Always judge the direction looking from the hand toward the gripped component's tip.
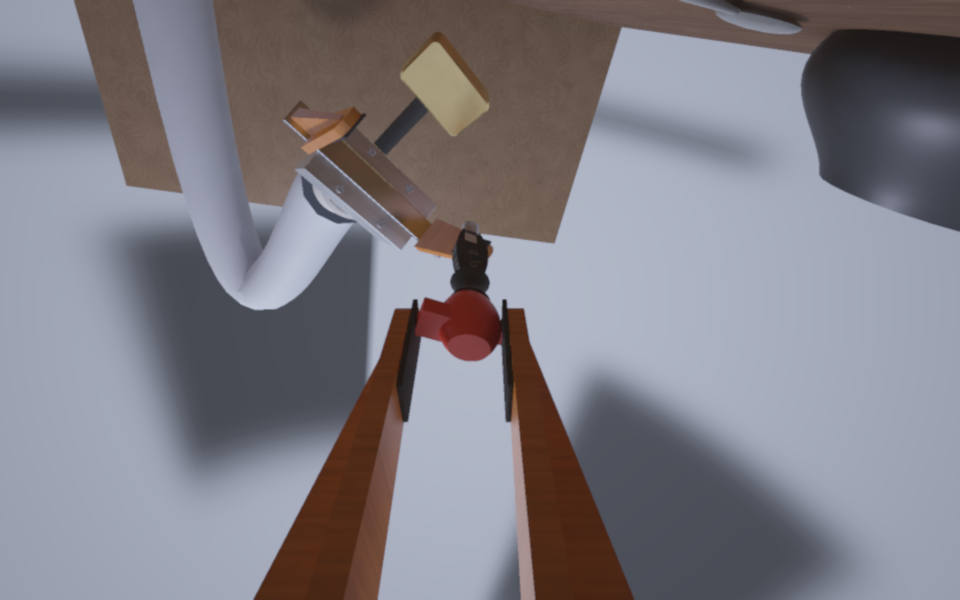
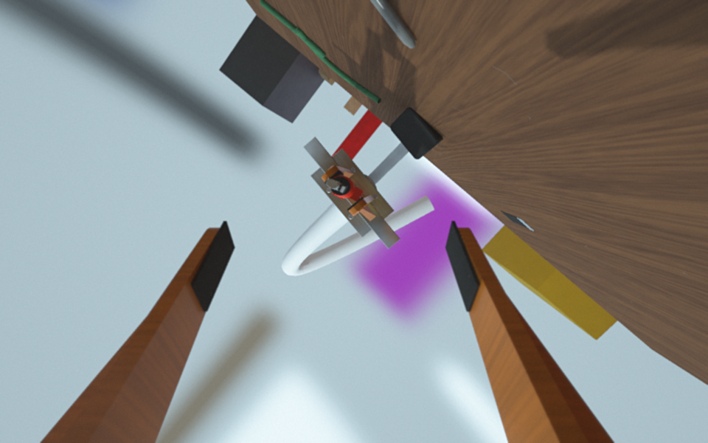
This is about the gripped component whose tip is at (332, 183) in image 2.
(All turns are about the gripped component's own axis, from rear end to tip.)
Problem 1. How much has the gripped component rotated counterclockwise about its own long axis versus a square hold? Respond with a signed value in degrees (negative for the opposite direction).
-21.2

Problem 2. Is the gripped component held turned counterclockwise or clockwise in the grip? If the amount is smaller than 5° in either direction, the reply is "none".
clockwise
